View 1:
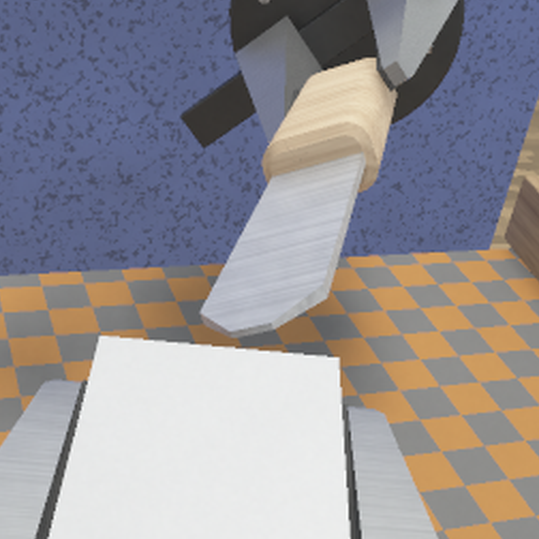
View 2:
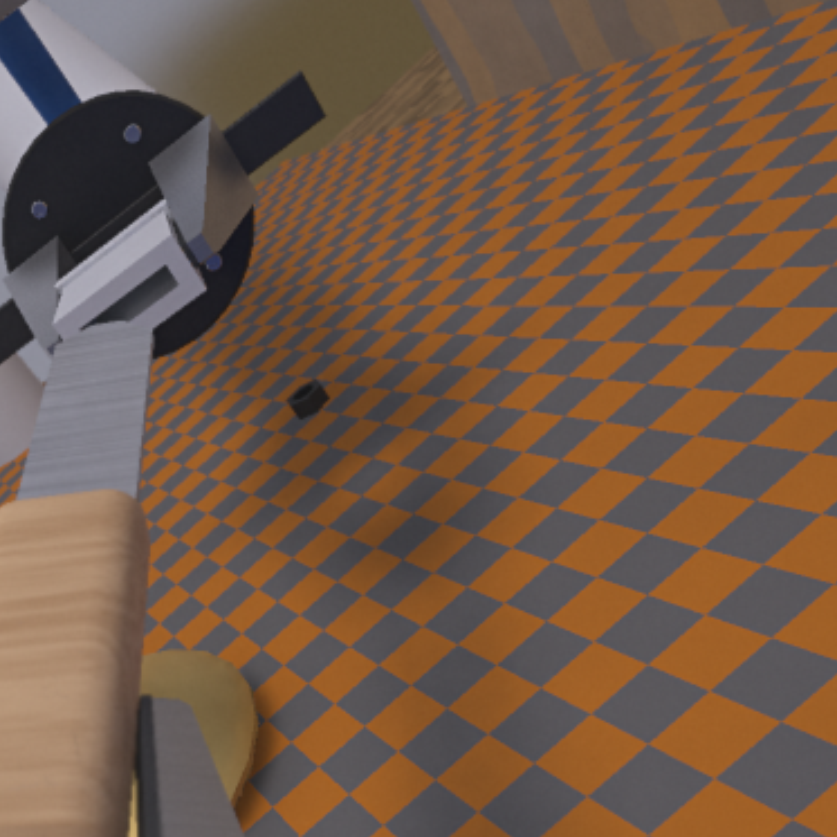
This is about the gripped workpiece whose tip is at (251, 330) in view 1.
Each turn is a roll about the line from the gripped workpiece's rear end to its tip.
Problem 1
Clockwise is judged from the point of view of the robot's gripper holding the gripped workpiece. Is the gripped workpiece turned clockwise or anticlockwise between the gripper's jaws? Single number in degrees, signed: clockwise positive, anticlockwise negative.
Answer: -17

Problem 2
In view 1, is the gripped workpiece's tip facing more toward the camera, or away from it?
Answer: Toward
